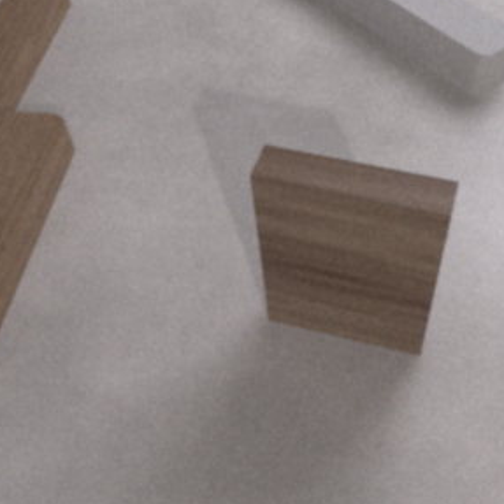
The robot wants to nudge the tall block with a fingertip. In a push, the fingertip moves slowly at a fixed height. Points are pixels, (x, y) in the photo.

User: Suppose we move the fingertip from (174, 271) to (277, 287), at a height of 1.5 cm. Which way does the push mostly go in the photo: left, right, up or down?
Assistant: right

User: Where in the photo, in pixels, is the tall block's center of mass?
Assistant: (350, 260)

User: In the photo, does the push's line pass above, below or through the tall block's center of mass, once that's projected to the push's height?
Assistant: Through it

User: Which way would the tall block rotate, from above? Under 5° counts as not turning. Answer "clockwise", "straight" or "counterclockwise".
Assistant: straight
